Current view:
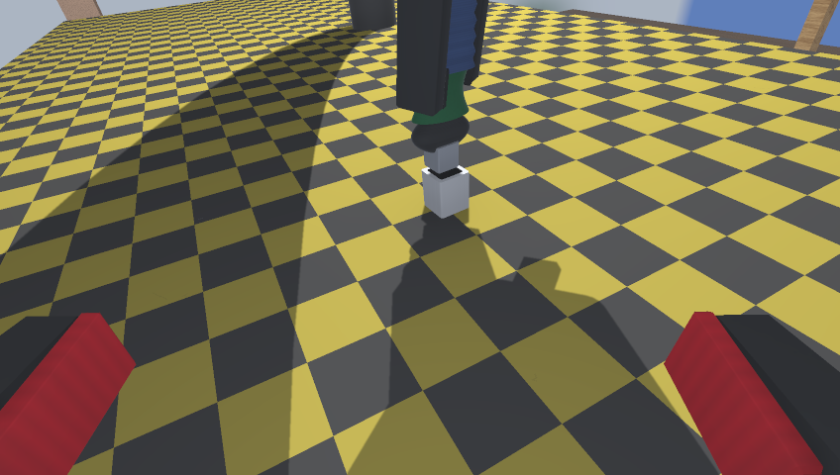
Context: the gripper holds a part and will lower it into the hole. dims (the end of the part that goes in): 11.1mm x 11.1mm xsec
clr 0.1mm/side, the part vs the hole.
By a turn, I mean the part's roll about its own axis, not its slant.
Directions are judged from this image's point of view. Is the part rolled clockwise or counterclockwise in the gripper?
clockwise

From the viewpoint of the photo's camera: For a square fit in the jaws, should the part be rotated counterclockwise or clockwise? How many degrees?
28.6 degrees counterclockwise

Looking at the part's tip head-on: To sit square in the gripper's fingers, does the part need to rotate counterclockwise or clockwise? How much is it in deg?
28.6 degrees clockwise

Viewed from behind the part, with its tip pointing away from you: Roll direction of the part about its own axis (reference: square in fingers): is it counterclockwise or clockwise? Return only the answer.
clockwise
